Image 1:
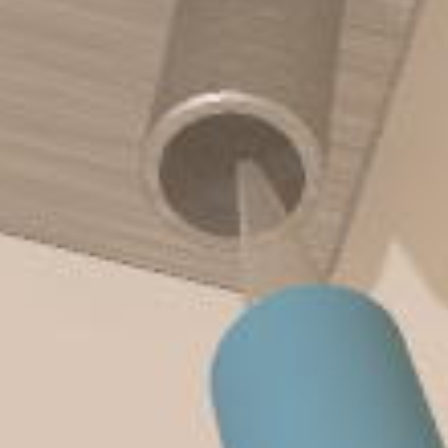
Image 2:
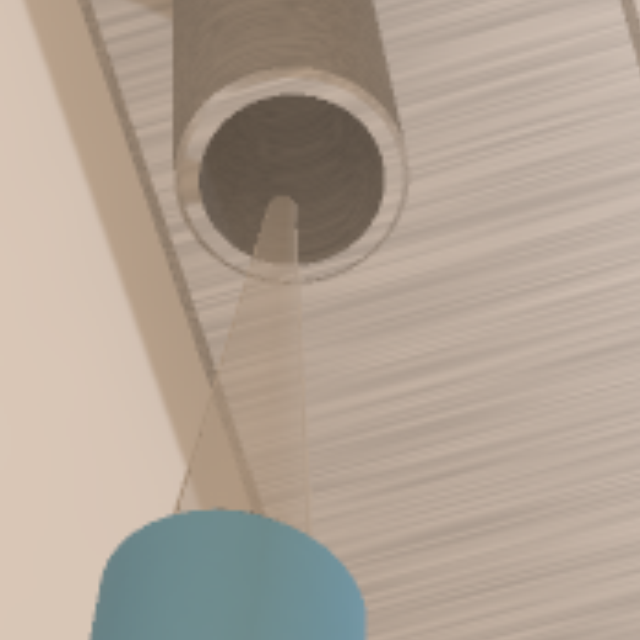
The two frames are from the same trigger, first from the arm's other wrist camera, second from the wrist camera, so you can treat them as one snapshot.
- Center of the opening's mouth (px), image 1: [231, 176]
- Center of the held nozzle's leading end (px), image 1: [247, 168]
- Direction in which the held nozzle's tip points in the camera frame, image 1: [-0.22, -0.30, 0.93]
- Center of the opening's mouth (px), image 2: [291, 180]
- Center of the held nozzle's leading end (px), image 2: [282, 205]
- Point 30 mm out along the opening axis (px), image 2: [331, 528]
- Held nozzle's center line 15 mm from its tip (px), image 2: [256, 413]
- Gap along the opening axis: 0.3 mm
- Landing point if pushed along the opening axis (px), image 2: [282, 202]
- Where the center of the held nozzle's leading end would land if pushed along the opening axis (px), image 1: [248, 165]
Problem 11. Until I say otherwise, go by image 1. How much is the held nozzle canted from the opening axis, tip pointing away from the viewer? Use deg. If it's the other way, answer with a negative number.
7.9
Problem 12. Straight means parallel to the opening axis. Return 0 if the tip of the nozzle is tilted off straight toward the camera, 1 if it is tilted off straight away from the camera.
1
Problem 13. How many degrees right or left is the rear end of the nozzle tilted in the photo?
11.4° right.
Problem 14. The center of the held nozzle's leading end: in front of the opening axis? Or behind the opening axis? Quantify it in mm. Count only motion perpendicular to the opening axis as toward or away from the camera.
1.0 mm in front
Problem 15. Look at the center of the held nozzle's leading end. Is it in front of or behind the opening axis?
In front
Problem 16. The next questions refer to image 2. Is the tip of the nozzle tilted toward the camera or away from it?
toward
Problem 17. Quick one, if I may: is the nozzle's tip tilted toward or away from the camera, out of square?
Toward
